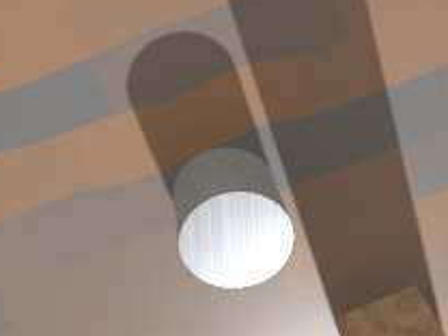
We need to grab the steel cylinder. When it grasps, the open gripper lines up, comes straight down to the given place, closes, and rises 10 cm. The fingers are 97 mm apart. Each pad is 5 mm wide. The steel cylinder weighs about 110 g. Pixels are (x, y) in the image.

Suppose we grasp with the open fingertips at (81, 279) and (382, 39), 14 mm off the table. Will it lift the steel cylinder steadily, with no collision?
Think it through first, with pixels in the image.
Way in: clear.
The fingers overlap it by 9 mm from their tips.
They only catch its edge, so the first finger pushes it aside.
Answer: No
